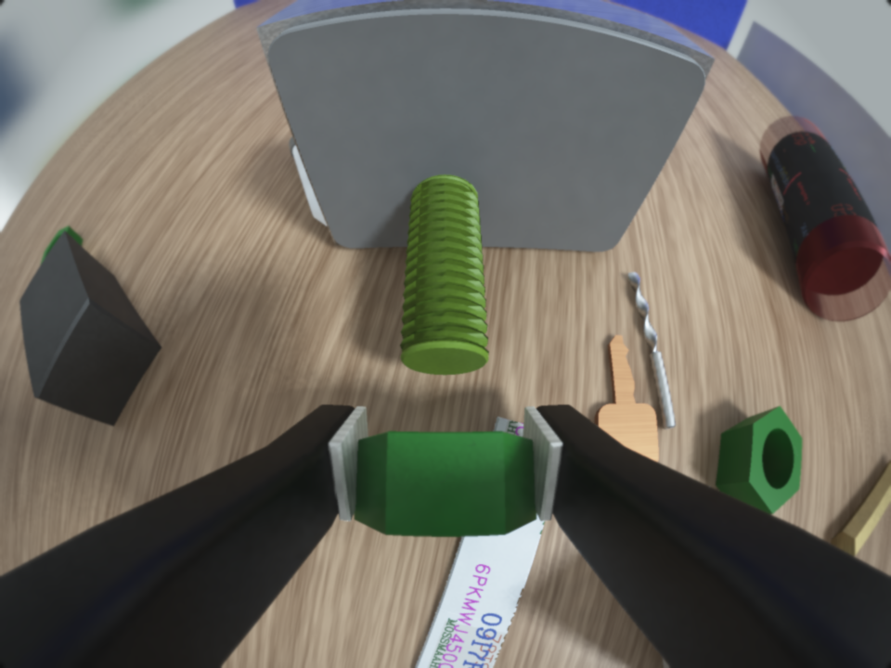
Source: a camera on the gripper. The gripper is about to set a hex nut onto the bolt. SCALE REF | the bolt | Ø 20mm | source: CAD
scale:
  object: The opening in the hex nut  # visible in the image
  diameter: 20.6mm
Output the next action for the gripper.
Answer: It's lined up and straight, so guide it straight on.
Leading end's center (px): [445, 441]
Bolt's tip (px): [444, 362]
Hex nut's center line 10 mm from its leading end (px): [445, 490]
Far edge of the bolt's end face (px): [444, 375]
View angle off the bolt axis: 71 degrees
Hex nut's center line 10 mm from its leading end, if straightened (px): [445, 490]
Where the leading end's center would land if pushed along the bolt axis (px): [445, 363]
